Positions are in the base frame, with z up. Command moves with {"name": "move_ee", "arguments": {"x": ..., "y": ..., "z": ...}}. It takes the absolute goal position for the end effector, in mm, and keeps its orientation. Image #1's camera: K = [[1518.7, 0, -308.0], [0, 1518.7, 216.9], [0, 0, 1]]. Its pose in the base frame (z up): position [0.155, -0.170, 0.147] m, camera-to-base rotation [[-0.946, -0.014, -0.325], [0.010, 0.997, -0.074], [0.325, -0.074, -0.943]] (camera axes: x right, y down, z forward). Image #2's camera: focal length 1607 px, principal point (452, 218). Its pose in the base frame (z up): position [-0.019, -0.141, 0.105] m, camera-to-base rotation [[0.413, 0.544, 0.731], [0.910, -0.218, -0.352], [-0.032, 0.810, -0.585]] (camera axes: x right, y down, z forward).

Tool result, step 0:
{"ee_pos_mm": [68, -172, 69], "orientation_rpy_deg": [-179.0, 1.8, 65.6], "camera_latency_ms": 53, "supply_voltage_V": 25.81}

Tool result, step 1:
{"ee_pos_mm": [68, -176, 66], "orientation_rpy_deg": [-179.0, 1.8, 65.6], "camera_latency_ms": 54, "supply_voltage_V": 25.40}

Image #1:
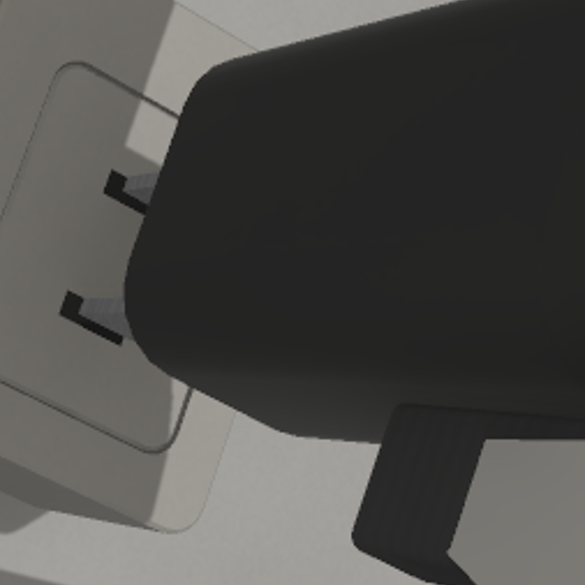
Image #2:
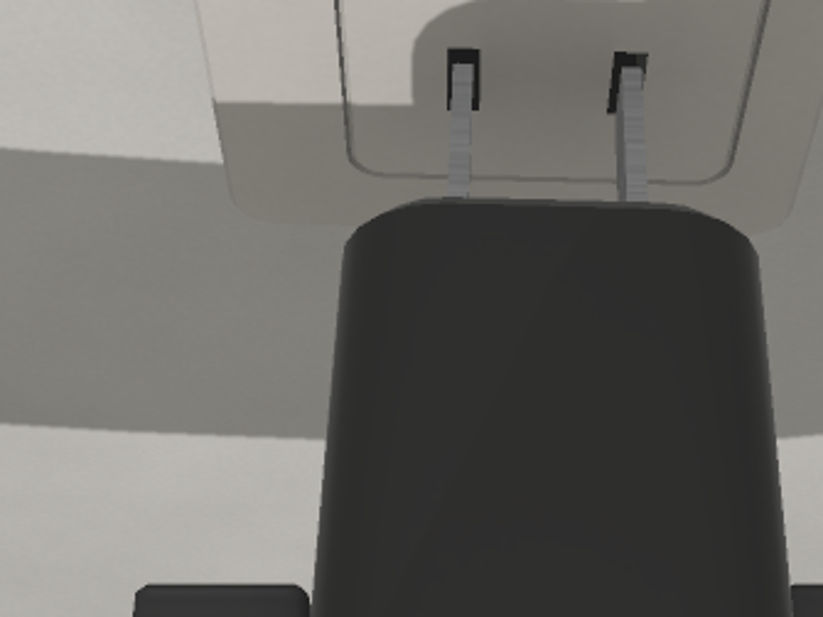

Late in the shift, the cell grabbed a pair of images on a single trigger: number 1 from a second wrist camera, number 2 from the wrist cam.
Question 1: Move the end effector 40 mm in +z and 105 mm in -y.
{"name": "move_ee", "arguments": {"x": 68, "y": -281, "z": 106}}
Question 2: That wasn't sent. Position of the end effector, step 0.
[68, -172, 69]
